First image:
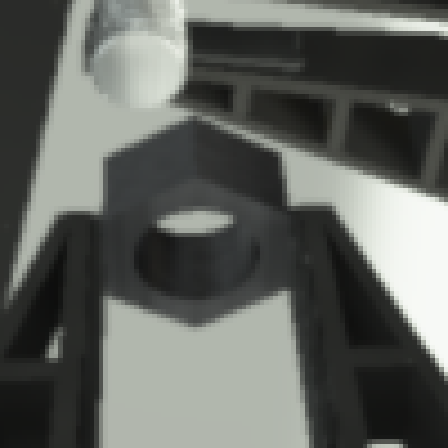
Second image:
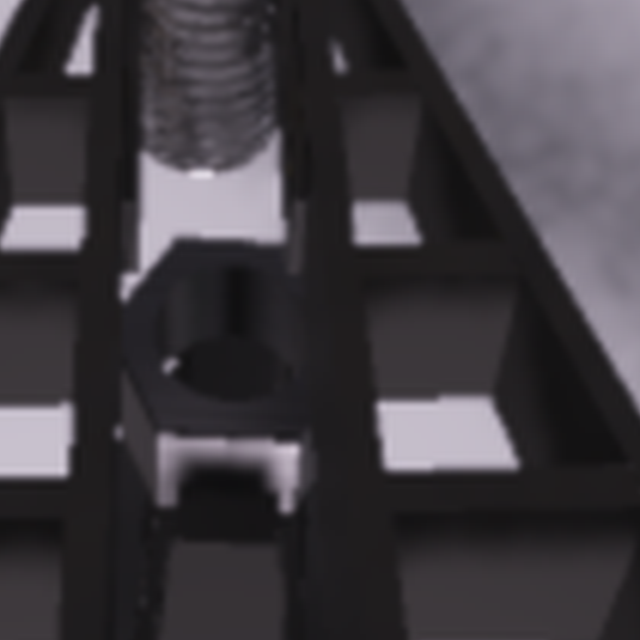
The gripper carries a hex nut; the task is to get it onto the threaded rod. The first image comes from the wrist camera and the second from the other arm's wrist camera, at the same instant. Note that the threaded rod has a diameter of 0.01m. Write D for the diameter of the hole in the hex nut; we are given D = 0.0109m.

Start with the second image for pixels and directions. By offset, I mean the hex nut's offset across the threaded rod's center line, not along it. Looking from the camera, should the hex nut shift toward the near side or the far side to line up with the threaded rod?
Far side

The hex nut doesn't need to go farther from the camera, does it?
Yes, it does.

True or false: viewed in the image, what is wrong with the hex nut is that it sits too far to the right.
True
